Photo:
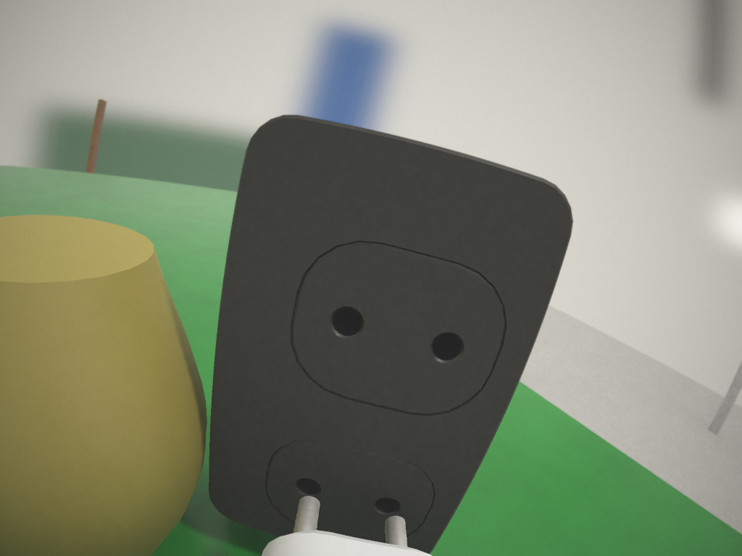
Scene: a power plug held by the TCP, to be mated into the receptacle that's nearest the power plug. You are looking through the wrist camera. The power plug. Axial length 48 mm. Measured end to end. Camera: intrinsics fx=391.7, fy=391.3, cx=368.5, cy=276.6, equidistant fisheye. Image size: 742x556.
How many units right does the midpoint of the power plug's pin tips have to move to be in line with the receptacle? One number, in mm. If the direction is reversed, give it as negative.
-2

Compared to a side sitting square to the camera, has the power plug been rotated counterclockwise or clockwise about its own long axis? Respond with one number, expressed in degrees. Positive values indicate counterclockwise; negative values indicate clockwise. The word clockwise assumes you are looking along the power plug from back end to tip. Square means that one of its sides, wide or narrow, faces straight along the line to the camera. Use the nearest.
-16

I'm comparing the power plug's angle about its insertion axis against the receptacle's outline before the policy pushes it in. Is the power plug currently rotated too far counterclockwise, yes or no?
No.

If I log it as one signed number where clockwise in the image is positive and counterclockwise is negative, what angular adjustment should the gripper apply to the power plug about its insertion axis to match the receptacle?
-5°

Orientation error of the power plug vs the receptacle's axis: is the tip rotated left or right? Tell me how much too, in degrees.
left, 5°

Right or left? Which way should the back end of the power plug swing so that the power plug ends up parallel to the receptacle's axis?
left

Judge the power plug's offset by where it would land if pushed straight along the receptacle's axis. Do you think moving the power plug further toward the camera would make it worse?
Yes

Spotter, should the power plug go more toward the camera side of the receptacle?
No

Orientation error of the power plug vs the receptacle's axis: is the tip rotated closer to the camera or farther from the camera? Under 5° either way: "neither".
neither
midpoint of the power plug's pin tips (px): [353, 511]
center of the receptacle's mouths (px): [347, 497]
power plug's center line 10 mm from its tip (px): [351, 547]
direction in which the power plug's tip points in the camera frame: [0.00, -0.26, 0.97]
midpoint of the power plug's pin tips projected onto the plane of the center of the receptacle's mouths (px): [356, 489]
